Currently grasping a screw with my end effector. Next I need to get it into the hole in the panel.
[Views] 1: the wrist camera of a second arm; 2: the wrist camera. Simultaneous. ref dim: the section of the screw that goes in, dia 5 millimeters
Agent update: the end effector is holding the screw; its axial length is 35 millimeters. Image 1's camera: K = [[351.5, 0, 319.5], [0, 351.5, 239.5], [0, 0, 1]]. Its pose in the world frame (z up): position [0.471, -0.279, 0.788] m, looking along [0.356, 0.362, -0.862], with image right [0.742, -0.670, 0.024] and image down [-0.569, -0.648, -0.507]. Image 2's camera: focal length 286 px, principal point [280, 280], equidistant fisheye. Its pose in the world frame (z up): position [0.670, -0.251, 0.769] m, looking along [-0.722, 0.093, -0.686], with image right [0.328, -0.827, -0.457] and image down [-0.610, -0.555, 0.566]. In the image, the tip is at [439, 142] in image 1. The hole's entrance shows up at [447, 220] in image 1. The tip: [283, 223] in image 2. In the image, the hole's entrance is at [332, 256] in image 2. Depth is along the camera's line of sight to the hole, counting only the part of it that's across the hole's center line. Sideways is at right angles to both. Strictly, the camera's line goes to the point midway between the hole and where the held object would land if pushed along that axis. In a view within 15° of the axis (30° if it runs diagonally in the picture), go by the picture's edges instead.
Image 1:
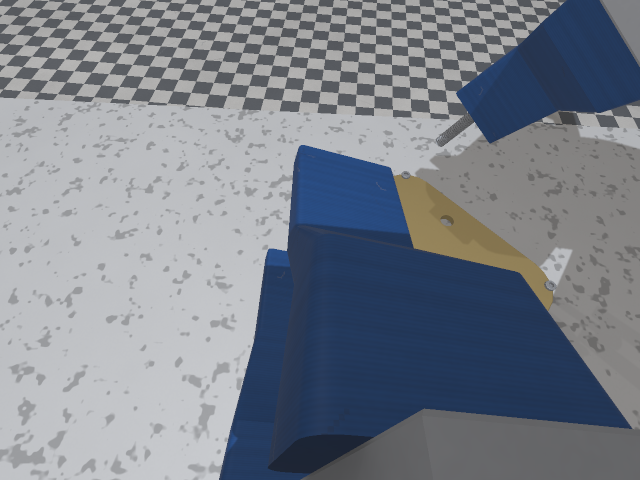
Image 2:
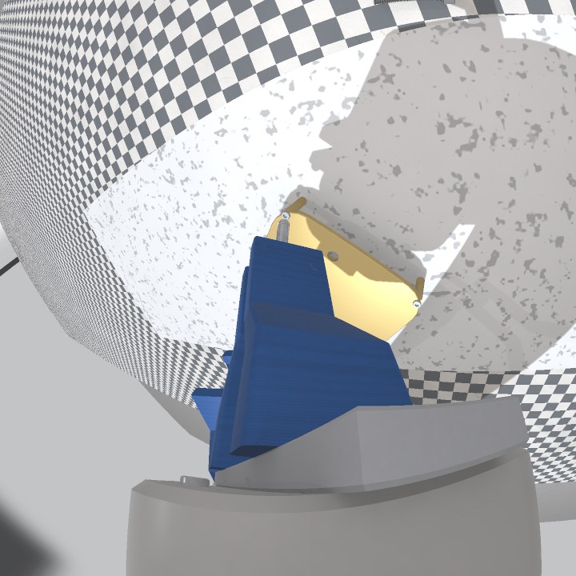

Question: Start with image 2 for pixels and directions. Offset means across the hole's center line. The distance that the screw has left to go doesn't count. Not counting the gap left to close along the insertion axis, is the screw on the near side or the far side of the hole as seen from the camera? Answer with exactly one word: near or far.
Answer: near

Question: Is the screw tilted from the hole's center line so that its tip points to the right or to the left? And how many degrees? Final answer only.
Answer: Left, 22°

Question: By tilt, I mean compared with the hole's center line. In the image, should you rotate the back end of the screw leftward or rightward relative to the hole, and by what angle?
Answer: Leftward, 22°

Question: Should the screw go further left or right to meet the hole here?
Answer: right

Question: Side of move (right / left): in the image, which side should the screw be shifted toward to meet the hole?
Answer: Right
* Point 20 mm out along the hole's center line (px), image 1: [462, 194]
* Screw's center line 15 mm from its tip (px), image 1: [462, 124]
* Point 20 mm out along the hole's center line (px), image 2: [319, 278]
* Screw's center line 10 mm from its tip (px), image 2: [282, 236]
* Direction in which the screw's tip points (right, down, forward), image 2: [0.07, -0.68, 0.73]
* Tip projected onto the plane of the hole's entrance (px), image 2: [303, 205]
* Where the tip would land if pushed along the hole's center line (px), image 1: [426, 172]
